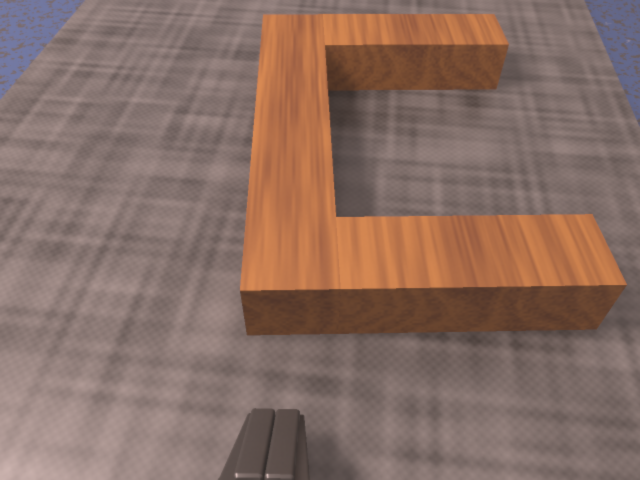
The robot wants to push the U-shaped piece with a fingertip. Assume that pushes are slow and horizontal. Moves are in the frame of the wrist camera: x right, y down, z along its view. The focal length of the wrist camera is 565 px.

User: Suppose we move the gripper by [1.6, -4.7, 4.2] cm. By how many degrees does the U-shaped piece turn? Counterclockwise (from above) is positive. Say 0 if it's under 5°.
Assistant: 0

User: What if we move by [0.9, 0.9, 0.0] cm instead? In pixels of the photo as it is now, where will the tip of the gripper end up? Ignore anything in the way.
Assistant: [313, 475]

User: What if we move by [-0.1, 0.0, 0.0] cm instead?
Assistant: [269, 439]
